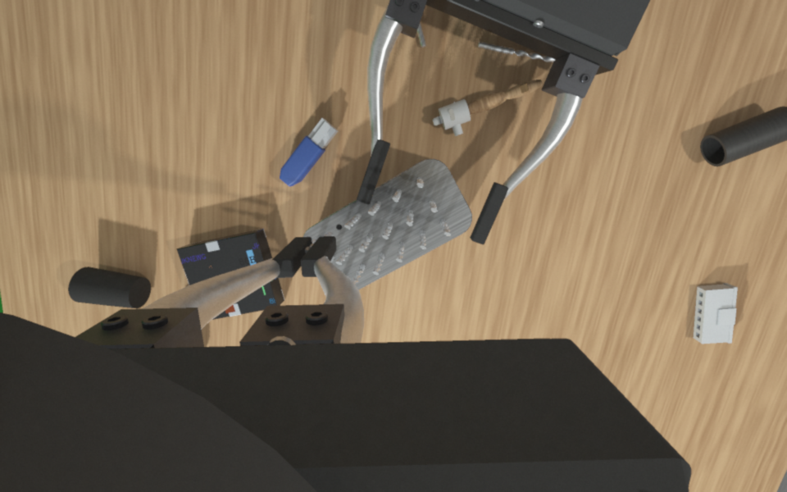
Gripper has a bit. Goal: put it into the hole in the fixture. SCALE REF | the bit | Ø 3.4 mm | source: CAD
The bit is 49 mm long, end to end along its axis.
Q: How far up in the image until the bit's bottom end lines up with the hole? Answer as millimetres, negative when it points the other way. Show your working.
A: Leading end at (330, 235), hole at (339, 227)
Gap along the axis ≈ 20.7 mm
Pushed straight in, it lands at (338, 228)
Its miss has a component of 1.0 px down in the image
Scale that way ≈ 1.61 px/mm
Offset = 1.0 / 1.61 = 0.6 mm
Final answer: 0.6

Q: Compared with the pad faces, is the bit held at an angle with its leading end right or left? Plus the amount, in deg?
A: Can't tell exactly from this view: probably between 7 degrees left and 25 degrees right. A closer look or another angle would help.

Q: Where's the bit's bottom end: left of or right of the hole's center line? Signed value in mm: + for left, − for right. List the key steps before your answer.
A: Leading end at (330, 235), hole at (339, 227)
Gap along the axis ≈ 20.7 mm
Pushed straight in, it lands at (338, 228)
Its miss has a component of 1.1 px left
Scale that way ≈ 1.62 px/mm
Offset = 1.1 / 1.62 = 0.7 mm
Final answer: 0.7
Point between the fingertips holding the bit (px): (315, 244)
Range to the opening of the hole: 23.1 cm
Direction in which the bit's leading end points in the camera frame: [0.03, -0.17, 0.98]
